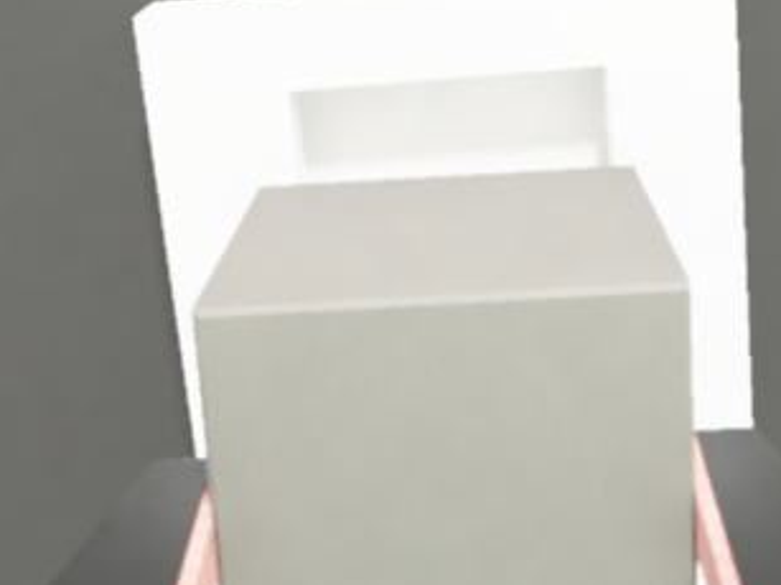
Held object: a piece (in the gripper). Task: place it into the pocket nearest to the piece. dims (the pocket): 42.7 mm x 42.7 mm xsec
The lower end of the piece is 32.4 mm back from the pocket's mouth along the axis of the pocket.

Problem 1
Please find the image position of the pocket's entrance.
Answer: [461, 229]

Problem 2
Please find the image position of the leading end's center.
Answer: [457, 349]

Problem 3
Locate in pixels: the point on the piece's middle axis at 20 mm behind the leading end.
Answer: [456, 429]

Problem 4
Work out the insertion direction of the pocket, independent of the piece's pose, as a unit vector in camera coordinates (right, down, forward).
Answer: [-0.01, -0.23, 0.97]

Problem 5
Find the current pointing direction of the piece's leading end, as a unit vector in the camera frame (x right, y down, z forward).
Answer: [-0.02, -0.20, 0.98]

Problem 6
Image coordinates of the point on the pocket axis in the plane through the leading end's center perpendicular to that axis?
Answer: [459, 326]

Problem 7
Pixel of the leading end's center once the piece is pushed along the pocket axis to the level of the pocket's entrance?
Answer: [459, 249]

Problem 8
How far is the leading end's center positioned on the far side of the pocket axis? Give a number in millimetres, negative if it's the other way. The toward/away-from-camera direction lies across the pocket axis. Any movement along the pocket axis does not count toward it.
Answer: 2.8

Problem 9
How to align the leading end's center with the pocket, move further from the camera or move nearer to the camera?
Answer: Nearer

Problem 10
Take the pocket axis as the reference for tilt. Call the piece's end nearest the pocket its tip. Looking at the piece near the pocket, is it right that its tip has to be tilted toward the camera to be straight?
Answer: Yes

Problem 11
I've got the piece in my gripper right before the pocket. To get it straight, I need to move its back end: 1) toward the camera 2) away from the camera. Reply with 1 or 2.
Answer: 2

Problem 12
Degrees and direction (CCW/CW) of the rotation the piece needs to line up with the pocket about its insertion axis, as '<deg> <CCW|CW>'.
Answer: 2 CCW

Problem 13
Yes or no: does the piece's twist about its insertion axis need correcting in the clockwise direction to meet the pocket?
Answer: No
